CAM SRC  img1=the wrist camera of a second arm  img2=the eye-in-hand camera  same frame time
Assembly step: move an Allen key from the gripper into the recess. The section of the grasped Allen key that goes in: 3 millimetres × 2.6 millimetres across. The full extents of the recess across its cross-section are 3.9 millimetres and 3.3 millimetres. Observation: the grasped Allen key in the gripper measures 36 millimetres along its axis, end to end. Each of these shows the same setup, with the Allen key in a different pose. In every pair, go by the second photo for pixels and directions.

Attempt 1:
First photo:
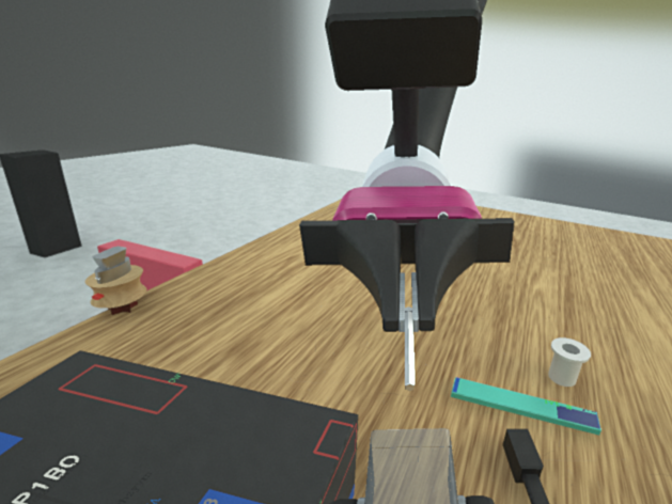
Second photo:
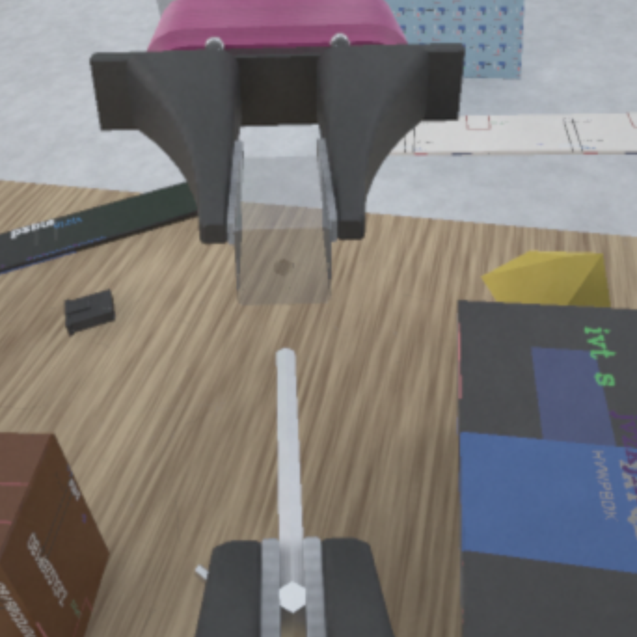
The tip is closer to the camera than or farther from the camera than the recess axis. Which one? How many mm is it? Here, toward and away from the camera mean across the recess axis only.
0.0 mm
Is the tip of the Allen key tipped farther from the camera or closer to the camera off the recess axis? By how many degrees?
0 deg
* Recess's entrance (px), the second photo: [283, 267]

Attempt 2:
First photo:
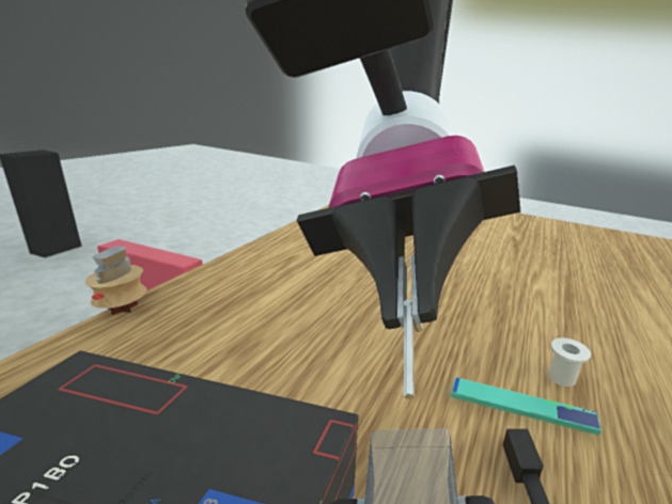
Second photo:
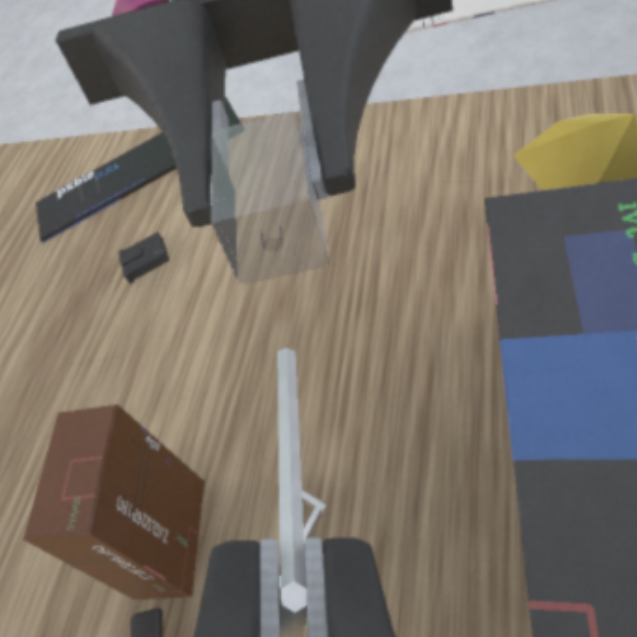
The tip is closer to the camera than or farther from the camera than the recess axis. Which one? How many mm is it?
2.6 mm farther
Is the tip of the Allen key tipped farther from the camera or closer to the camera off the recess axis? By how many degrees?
10 deg farther
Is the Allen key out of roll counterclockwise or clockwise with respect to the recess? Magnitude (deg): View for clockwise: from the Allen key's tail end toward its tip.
18 deg clockwise
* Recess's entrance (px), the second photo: [272, 244]
